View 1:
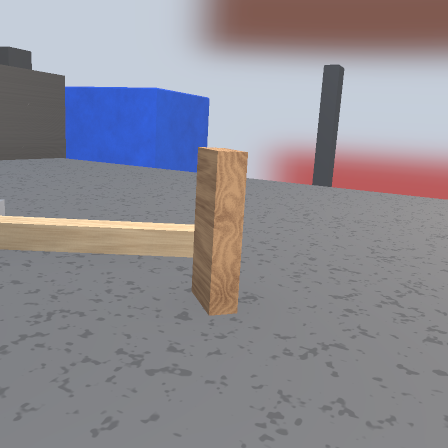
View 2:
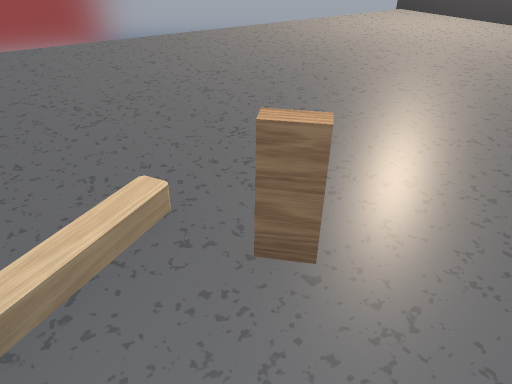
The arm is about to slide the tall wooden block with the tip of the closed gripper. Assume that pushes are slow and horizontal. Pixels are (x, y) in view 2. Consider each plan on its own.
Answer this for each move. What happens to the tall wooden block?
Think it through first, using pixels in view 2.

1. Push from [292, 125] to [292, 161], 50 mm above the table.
Center of mass: [290, 190]
The push is 50 mm up, and the edge of the base is 8 mm past the center of mass.
Tipping takes table friction over about 0.2, and most tables have more.
Answer: It starts to tip over.

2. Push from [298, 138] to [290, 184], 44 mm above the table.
Center of mass: [290, 190]
The push is 44 mm up, and the edge of the base is 7 mm past the center of mass.
Tipping takes table friction over about 0.2, and most tables have more.
Answer: It starts to tip over.
